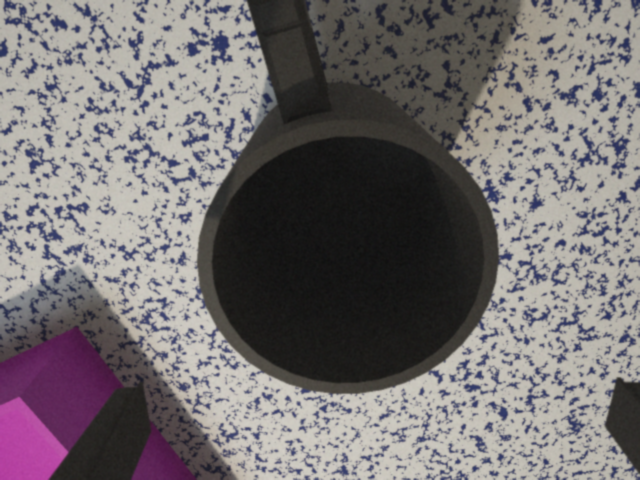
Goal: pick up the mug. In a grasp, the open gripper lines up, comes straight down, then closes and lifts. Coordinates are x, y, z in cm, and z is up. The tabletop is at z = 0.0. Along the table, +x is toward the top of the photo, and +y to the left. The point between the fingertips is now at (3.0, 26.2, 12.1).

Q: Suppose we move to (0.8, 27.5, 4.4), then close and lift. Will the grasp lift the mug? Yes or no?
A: No
